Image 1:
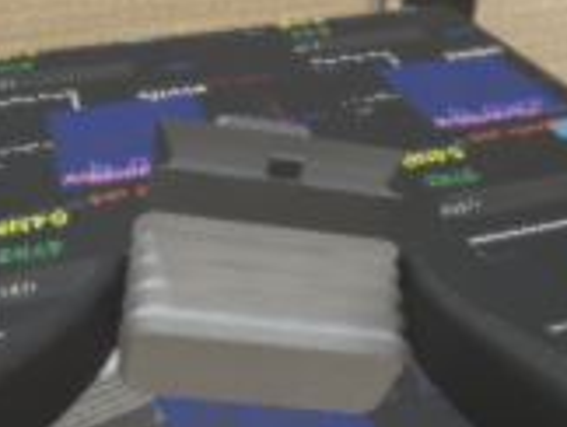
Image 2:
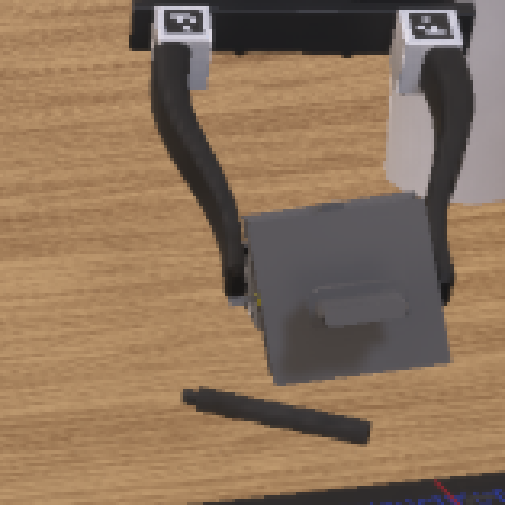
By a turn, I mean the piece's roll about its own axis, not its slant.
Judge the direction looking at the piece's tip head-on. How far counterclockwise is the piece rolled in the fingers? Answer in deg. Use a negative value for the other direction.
11

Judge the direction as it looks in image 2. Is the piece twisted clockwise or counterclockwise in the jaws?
counterclockwise

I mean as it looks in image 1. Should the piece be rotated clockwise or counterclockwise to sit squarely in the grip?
counterclockwise
